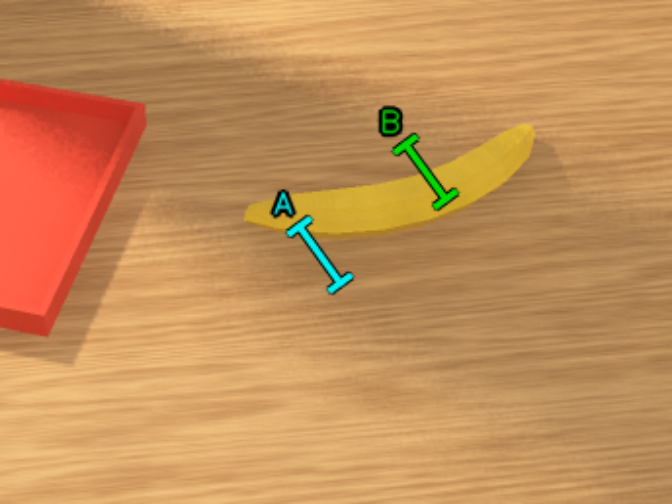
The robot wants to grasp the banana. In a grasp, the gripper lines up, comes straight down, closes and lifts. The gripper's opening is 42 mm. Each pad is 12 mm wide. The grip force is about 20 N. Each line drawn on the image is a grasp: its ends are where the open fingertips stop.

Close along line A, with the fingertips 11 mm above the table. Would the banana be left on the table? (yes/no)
yes
